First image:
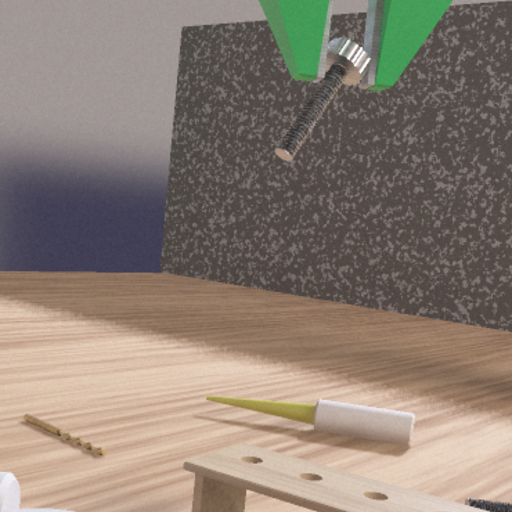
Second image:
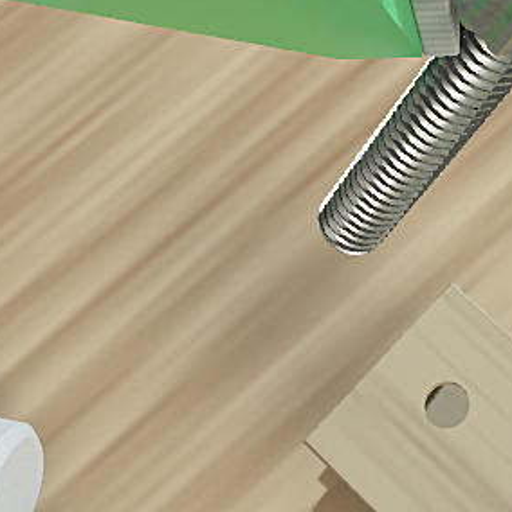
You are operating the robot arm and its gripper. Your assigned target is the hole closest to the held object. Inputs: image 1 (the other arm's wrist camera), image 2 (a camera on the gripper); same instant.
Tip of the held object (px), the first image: (282, 155)
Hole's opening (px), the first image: (251, 459)
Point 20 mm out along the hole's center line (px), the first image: (258, 394)
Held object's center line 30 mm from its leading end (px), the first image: (335, 77)
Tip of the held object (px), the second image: (349, 225)
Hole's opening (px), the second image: (446, 404)
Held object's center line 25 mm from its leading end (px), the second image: (481, 60)
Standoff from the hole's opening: 91.1 mm
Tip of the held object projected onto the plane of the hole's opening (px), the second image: (446, 396)
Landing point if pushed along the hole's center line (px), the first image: (251, 458)
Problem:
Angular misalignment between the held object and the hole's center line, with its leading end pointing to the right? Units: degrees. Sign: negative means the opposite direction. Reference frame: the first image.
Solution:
-26
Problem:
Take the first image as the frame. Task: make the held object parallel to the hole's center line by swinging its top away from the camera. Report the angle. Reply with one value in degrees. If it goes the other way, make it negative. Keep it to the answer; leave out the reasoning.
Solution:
-21
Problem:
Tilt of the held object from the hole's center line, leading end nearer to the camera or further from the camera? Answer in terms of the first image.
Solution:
Nearer
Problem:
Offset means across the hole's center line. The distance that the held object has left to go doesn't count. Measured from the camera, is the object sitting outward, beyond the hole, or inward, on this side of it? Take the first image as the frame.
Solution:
Outward
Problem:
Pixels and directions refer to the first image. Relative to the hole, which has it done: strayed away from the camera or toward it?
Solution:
away
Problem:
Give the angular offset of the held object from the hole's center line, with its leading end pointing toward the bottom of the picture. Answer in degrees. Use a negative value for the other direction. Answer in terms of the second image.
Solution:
13
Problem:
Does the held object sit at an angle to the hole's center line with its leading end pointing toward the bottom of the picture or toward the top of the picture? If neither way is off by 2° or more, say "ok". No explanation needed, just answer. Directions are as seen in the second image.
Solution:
Down
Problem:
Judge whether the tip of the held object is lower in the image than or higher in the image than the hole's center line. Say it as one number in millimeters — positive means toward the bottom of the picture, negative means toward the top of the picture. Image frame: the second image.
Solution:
-1.3
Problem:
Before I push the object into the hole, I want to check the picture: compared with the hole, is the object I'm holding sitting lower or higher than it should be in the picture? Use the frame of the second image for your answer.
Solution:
higher
